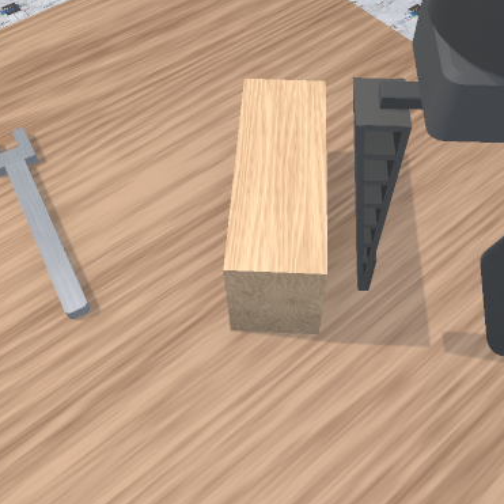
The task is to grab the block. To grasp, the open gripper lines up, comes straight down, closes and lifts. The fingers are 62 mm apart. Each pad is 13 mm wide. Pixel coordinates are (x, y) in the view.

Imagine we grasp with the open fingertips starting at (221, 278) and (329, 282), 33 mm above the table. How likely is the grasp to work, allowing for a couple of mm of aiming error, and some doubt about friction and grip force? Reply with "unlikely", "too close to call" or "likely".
likely
